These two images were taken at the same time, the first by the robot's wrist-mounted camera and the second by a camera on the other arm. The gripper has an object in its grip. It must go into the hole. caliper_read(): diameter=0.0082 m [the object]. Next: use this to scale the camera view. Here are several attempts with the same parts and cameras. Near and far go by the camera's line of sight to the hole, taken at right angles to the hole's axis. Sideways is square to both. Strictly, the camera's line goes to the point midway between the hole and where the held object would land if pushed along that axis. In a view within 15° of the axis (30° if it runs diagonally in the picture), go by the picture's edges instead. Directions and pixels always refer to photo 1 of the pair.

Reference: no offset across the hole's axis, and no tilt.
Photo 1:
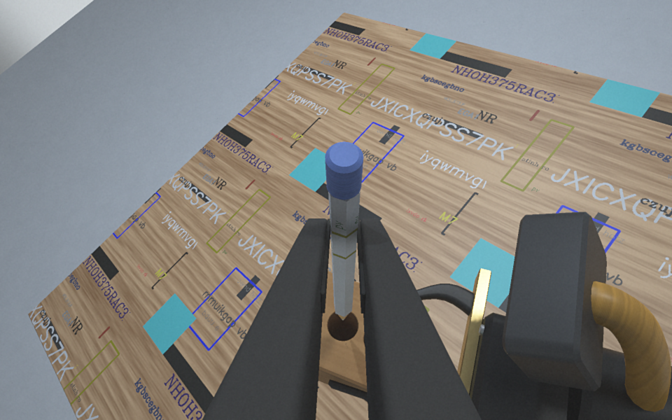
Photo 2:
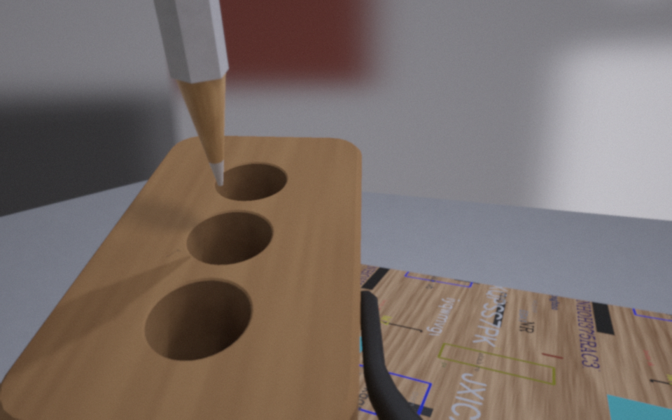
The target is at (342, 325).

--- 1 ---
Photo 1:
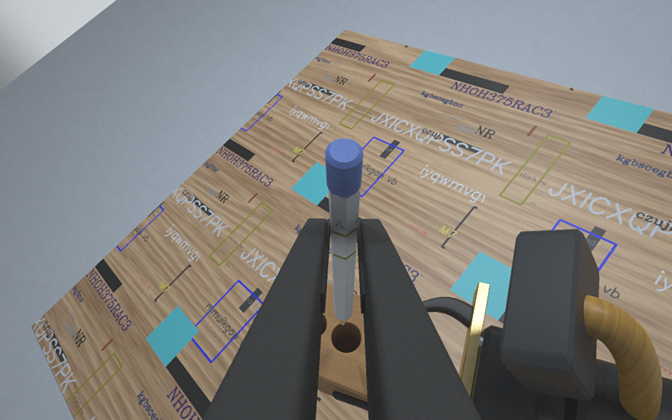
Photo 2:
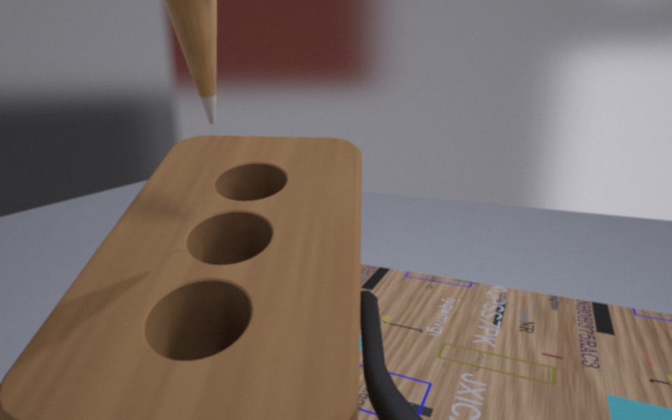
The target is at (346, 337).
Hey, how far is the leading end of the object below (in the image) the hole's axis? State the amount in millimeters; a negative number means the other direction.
-1

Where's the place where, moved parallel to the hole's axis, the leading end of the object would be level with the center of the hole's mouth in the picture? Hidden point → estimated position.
(342, 336)

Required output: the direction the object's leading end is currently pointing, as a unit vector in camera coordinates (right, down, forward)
[0.01, 0.50, 0.86]

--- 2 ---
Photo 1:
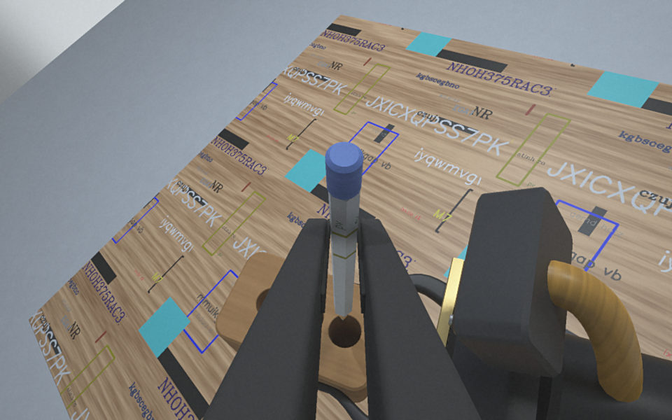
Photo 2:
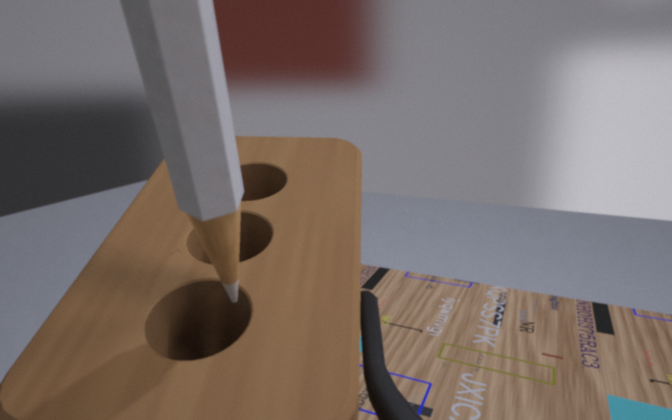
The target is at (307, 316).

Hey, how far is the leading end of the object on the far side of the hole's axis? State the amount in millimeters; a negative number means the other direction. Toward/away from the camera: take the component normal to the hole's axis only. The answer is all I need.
-5

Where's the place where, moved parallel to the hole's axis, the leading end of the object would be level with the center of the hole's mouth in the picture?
(342, 319)

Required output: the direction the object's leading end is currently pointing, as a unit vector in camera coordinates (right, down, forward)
[0.01, 0.48, 0.88]

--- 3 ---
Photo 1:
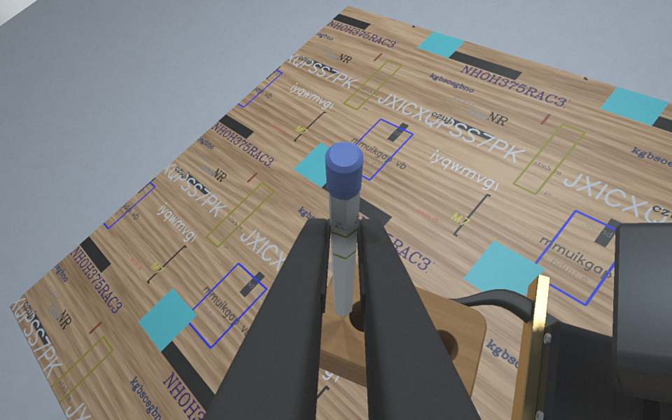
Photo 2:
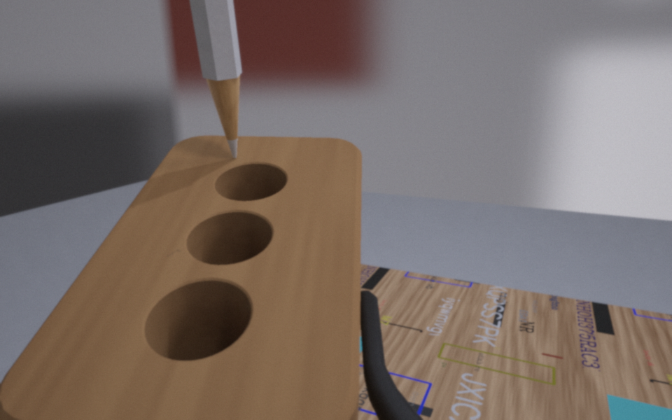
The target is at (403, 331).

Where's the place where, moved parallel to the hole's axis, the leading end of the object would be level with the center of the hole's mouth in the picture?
(342, 319)

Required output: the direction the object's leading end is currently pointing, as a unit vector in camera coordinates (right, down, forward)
[0.01, 0.48, 0.88]

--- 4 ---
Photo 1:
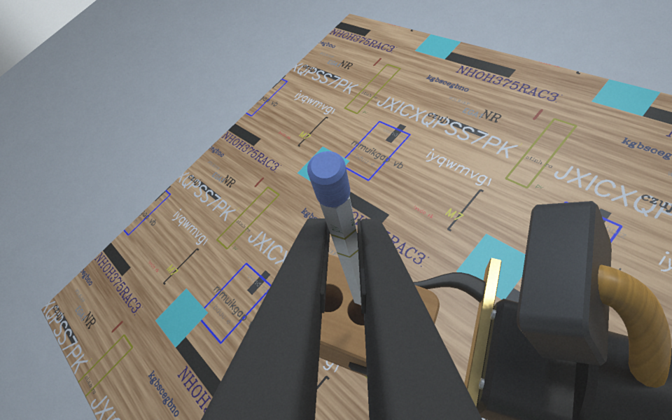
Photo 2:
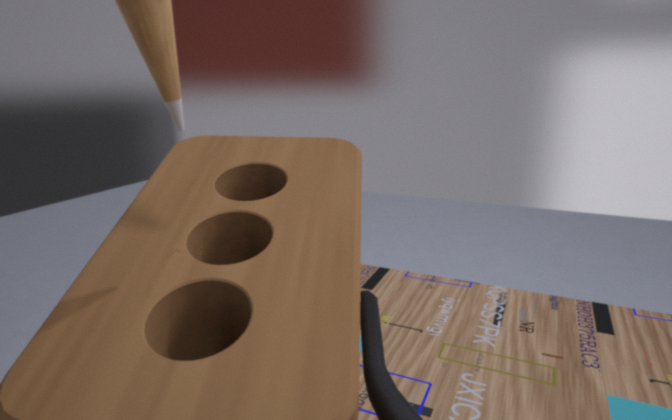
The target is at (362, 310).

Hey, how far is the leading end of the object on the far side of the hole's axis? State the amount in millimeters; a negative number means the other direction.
-4

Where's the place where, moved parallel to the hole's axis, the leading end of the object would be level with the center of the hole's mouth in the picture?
(362, 318)

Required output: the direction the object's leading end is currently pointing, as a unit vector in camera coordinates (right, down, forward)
[0.12, 0.42, 0.90]

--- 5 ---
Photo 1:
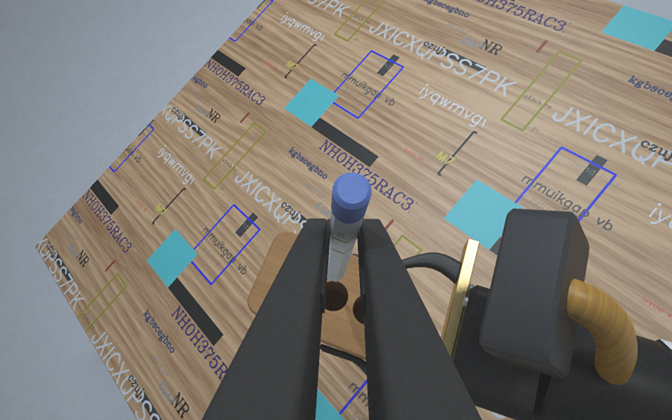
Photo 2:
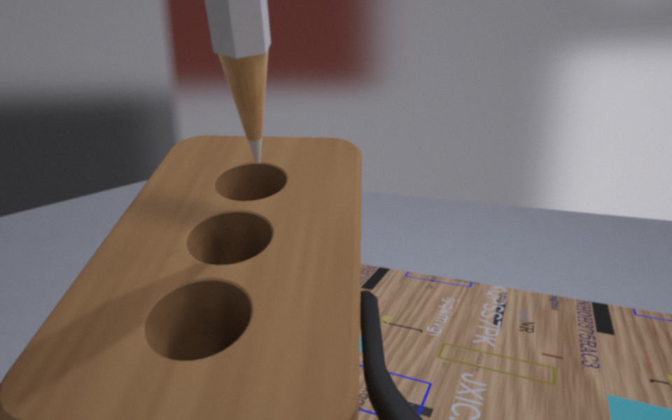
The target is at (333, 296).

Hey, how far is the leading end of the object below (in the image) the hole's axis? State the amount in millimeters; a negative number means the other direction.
-6

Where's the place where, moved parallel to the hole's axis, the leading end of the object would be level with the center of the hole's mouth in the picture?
(334, 283)

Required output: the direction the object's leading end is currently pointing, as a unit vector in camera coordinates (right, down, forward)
[-0.03, 0.29, 0.96]
